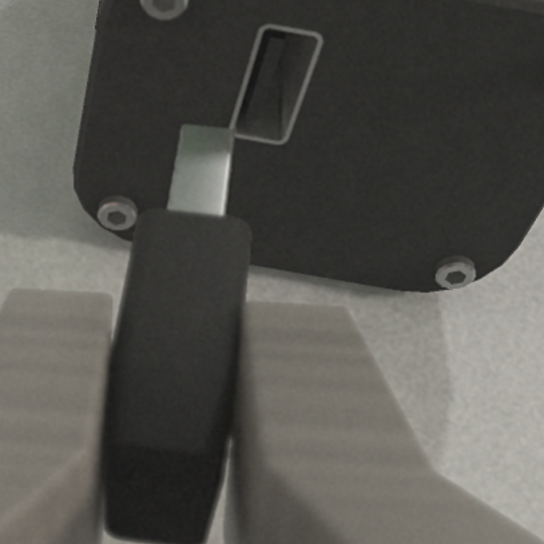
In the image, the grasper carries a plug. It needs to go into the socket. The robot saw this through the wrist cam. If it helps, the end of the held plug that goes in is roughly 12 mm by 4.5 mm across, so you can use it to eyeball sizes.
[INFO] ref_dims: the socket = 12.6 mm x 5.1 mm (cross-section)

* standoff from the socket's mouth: 11.5 mm

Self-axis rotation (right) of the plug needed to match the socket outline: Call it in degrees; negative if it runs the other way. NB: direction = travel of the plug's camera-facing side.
8

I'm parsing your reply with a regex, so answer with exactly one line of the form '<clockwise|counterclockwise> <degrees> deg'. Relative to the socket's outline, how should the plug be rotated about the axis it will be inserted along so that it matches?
clockwise 8 deg
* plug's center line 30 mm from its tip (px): (164, 452)
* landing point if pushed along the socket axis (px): (208, 99)

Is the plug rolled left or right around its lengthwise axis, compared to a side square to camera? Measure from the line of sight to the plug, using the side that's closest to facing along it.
left
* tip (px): (203, 179)
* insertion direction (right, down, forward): [0.10, -0.73, 0.67]

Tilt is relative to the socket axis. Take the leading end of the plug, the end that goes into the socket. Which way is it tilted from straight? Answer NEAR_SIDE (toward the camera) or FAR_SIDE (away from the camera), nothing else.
FAR_SIDE

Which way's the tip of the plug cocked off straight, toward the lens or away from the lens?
Away
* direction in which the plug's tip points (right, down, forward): [0.16, -0.69, 0.70]
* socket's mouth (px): (274, 86)

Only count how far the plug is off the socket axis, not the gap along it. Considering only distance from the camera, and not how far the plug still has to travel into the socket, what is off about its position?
It is too far from the camera

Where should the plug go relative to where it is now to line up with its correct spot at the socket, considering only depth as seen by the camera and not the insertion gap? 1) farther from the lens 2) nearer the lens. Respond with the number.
2
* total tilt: 4°
